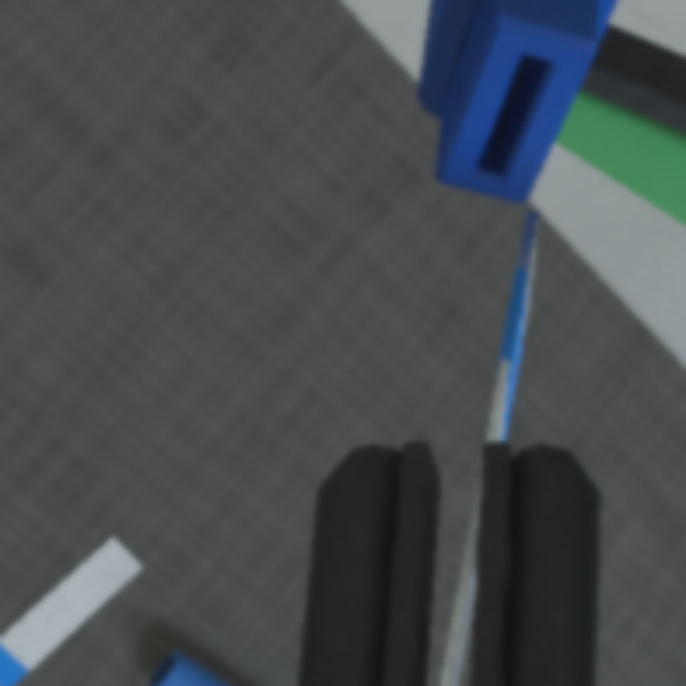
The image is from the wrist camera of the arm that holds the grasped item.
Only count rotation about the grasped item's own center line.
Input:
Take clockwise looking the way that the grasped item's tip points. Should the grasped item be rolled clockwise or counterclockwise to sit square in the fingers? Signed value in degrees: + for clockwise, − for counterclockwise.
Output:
-8.3
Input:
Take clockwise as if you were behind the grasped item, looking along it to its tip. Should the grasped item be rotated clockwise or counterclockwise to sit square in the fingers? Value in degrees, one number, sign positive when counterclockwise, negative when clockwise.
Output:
8.3
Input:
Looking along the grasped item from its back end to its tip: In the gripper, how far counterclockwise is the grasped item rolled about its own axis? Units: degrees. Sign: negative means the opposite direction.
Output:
-8.3
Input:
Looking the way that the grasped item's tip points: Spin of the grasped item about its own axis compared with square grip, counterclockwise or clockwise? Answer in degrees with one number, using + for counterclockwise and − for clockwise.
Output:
-8.3
